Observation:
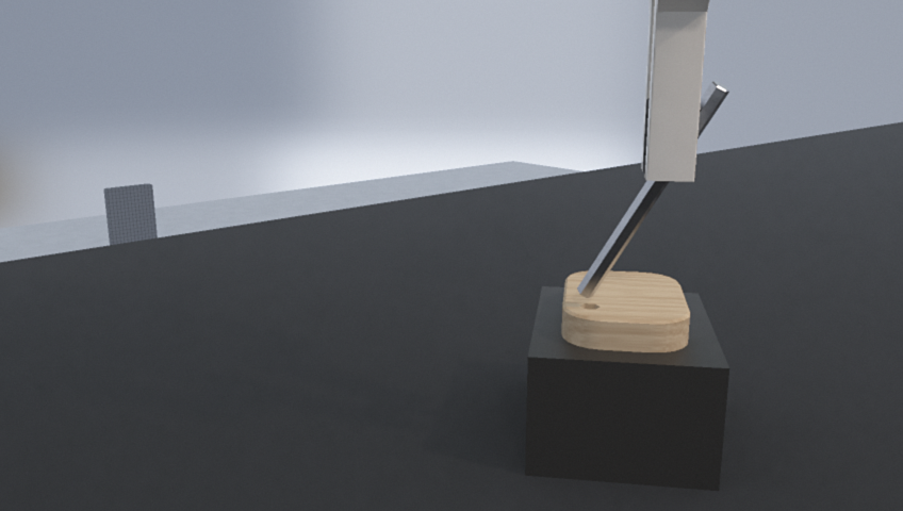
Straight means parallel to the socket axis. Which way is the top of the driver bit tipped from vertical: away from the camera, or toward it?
toward
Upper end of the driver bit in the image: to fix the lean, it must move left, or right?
left
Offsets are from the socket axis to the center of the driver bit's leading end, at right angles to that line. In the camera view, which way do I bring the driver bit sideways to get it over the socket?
To the right
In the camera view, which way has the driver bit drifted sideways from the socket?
To the left
